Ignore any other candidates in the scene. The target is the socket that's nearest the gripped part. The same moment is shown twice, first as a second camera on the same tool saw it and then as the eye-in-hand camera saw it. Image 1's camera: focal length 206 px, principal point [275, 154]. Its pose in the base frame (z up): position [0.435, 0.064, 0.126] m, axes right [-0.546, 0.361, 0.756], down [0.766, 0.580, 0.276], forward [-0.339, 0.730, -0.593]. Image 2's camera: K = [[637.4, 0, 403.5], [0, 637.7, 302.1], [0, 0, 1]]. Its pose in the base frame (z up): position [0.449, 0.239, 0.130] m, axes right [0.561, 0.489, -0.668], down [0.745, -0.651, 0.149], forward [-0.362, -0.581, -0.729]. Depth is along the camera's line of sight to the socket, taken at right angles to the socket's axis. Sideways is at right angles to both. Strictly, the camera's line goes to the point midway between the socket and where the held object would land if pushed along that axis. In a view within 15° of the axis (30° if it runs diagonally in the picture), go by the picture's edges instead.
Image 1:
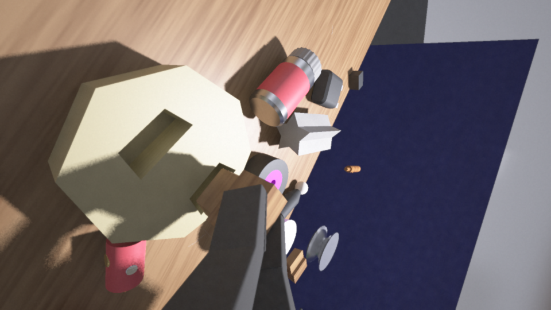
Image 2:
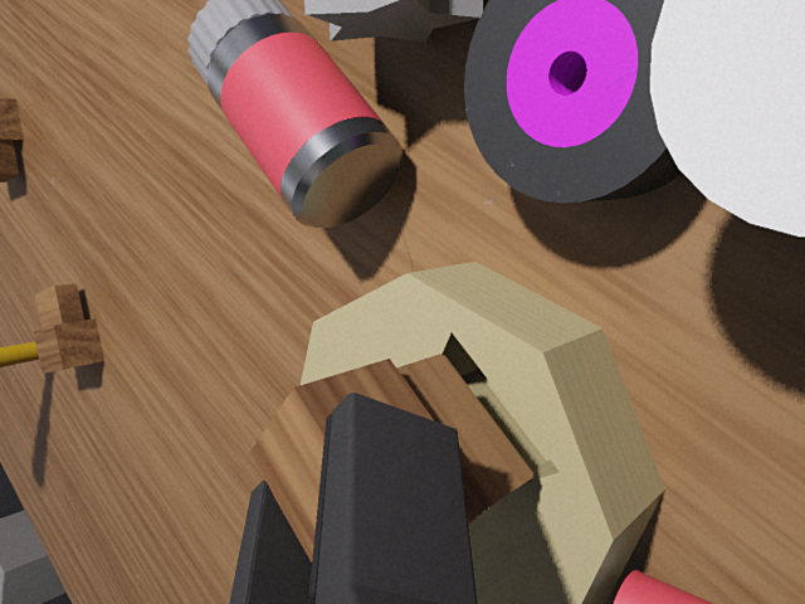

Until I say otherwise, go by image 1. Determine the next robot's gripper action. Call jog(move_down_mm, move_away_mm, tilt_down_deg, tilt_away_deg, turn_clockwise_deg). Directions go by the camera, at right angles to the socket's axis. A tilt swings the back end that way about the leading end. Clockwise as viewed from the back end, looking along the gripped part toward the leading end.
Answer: jog(-0.4, 0.5, 0, 0, 0)
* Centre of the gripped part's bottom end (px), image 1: [214, 188]
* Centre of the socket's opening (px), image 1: [212, 186]
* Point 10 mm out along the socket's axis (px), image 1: [222, 192]
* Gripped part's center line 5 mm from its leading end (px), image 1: [219, 191]
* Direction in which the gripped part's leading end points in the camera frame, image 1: [-0.76, -0.28, 0.59]
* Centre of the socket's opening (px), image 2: [481, 419]
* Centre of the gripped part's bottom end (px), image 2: [472, 426]
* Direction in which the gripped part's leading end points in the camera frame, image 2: [0.67, -0.14, 0.73]
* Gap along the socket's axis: 3.4 mm
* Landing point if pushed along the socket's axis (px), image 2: [481, 422]
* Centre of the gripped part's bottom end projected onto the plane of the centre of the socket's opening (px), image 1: [211, 186]
